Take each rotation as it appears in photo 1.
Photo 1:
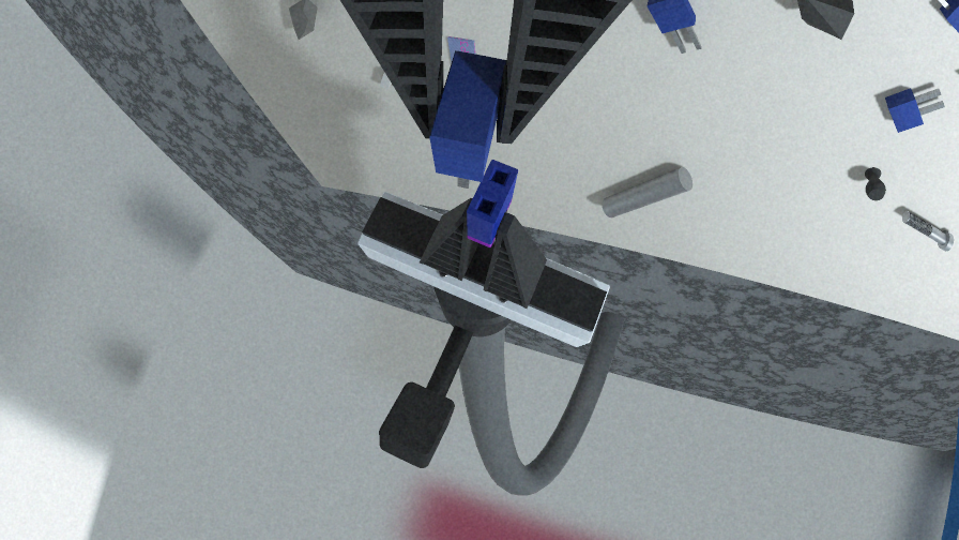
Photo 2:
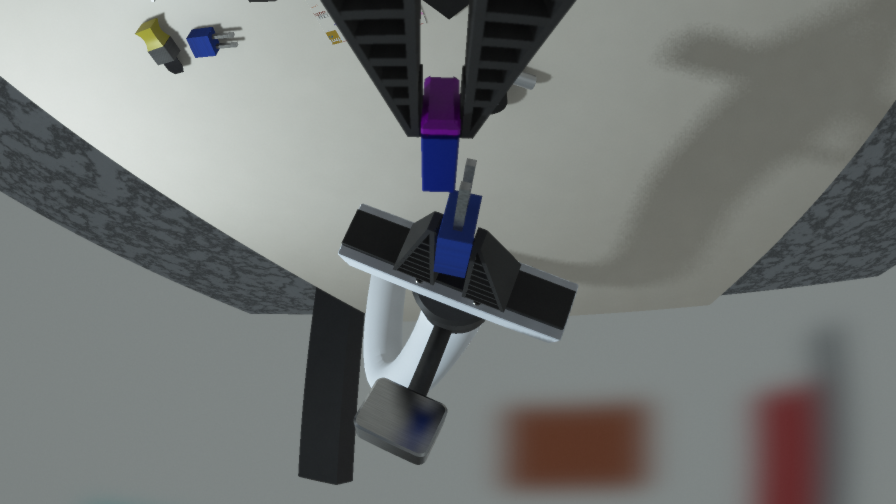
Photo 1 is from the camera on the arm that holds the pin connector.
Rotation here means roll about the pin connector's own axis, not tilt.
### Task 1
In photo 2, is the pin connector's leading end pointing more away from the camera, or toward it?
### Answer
Toward
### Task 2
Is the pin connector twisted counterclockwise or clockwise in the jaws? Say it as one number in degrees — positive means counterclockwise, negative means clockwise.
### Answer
-10
